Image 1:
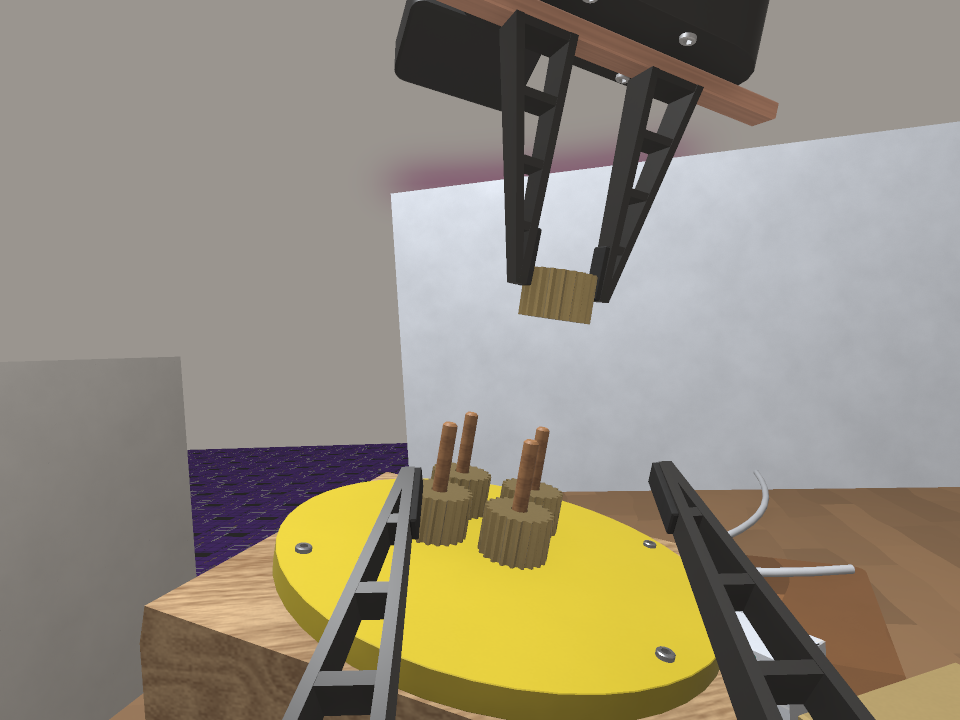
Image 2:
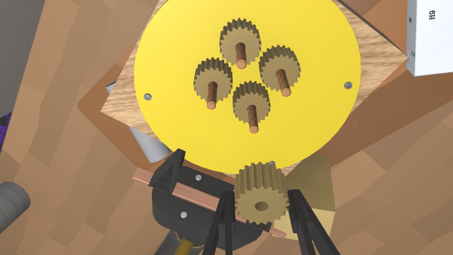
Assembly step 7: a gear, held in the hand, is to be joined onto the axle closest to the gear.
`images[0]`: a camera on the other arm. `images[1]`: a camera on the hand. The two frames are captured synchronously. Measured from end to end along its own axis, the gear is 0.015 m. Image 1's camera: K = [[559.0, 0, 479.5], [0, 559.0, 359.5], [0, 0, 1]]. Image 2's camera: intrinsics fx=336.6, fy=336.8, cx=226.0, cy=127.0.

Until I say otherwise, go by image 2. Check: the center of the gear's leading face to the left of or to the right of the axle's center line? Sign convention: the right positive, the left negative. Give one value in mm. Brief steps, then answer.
Leading end at (259, 181), axle at (254, 130)
Gap along the axis ≈ 40.6 mm
Pushed straight on, it lands at (254, 130)
Its miss has a component of 0.0 px to the left
Scale that way ≈ 1.79 px/mm
Offset = 0.0 / 1.79 = 0.0 mm
=> 0.0
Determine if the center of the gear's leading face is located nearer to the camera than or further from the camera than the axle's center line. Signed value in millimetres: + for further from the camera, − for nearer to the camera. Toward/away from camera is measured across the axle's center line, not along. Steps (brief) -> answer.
Image 2: leading end at (259, 181), axle at (254, 130)
Image 1: leading end at (553, 319), axle at (531, 440)
Let g be the gap along the axis, d the offset away from image 2's camera, and s the offset to the right in image 2
s ≈ 0.0 mm
In image 2 it looks 23.5 mm out along the axis: 0.57 g + 0.82 d = 23.5
In image 1 it looks 39.8 mm out along the axis: 0.98 g - 0.16 d + 0.11 s = 39.8
Solving: g = 40.7 mm, d = 0.4 mm
=> 0.4
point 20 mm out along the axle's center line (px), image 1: (542, 381)
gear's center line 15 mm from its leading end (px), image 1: (560, 273)
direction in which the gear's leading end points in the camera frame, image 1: [-0.14, 0.99, 0.08]
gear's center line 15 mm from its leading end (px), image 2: (261, 205)
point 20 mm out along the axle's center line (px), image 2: (256, 152)
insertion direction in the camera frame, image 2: [0.00, -0.56, 0.83]
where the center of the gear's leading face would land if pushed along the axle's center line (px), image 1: (532, 440)
